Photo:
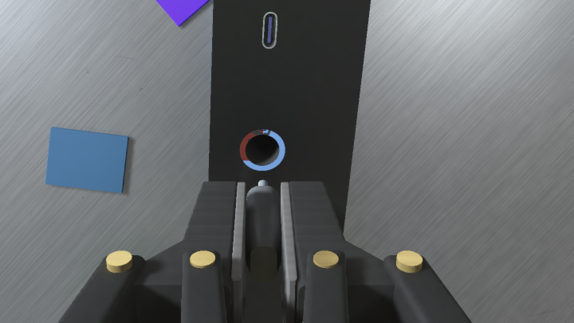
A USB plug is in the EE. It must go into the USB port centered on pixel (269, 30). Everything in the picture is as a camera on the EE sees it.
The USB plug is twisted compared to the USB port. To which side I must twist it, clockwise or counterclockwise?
Clockwise

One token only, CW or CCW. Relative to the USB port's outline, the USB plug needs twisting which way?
CW

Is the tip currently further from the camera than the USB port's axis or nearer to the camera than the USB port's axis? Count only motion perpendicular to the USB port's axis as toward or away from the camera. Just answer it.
Further

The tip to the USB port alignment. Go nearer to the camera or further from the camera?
Nearer

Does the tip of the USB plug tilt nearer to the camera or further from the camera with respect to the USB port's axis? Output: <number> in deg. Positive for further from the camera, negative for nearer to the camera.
-1

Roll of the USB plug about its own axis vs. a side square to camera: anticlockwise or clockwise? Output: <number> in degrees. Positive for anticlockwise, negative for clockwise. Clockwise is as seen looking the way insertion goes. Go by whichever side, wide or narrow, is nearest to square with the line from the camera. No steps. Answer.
-1

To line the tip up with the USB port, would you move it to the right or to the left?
Right

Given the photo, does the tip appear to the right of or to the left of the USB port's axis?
Left

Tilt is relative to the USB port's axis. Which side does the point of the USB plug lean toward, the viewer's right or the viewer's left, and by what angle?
The viewer's right, 2°

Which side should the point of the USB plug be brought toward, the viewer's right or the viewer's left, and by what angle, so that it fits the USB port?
The viewer's left, 2°
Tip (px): (262, 193)
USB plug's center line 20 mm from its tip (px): (263, 237)
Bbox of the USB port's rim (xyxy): [263, 13, 276, 47]
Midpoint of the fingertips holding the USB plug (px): (263, 222)
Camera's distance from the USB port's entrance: 15.0 cm
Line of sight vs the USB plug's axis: 30°
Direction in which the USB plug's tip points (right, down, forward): [0.00, -0.37, 0.93]

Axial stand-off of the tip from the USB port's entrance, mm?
Can't tell exactly from nearly end-on: about 2 to 18 mm. A side view would help.
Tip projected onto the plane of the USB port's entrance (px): (262, 181)
